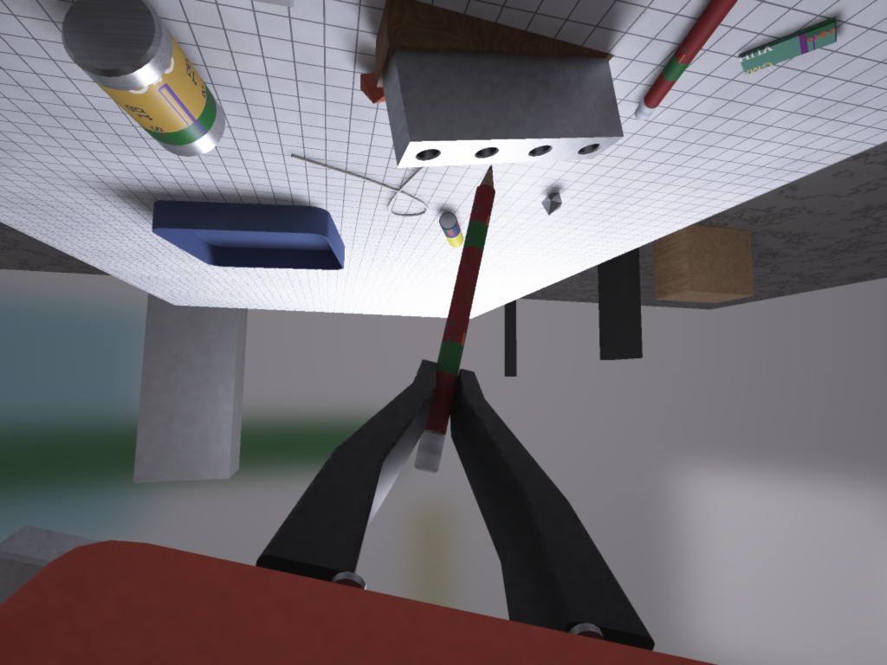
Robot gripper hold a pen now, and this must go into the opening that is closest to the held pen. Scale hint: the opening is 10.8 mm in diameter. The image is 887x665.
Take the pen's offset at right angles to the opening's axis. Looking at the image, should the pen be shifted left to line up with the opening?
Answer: Yes
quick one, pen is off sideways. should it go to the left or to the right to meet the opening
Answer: to the left
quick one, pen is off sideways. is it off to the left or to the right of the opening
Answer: to the right
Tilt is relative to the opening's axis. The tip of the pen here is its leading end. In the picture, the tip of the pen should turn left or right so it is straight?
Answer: left
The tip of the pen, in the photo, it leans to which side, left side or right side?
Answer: right
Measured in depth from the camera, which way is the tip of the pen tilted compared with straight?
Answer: Away from the camera
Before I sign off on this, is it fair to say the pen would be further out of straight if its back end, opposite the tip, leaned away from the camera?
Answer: No
